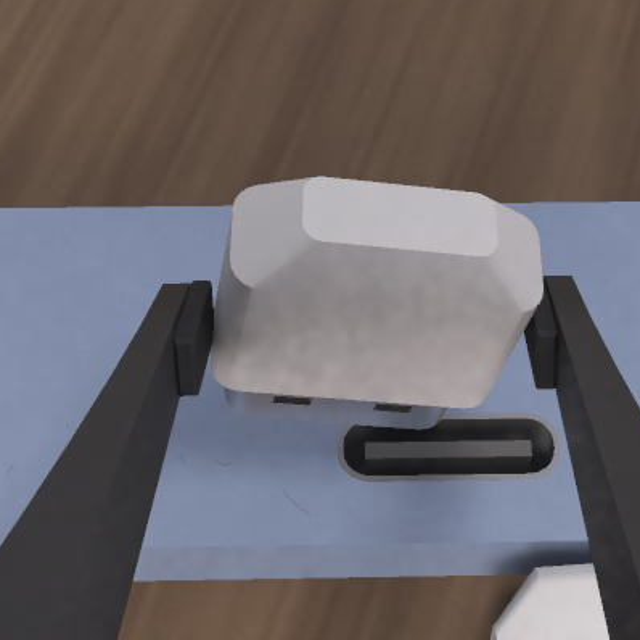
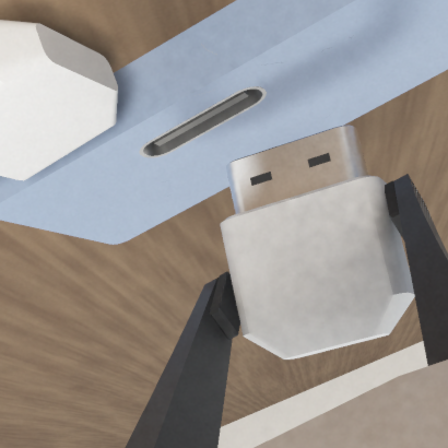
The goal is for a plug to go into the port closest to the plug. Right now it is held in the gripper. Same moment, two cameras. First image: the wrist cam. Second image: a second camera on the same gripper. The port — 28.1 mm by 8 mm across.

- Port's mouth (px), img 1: (448, 446)
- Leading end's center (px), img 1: (335, 396)
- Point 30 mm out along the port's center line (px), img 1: (462, 337)
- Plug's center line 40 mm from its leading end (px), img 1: (400, 217)
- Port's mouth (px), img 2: (202, 123)
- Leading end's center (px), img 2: (290, 147)
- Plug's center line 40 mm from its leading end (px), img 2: (336, 345)
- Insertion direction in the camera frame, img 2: [-0.39, -0.88, 0.27]
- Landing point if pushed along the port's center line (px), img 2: (265, 90)
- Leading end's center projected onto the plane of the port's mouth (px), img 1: (337, 442)

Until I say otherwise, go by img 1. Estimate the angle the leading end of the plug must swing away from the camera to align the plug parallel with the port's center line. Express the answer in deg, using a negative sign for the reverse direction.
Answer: 1

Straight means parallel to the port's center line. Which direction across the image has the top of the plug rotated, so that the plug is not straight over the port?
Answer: Right

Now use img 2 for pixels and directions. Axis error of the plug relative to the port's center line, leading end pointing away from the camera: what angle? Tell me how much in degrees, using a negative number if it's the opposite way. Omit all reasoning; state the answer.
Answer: -3

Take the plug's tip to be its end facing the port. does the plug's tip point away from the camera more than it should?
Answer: no
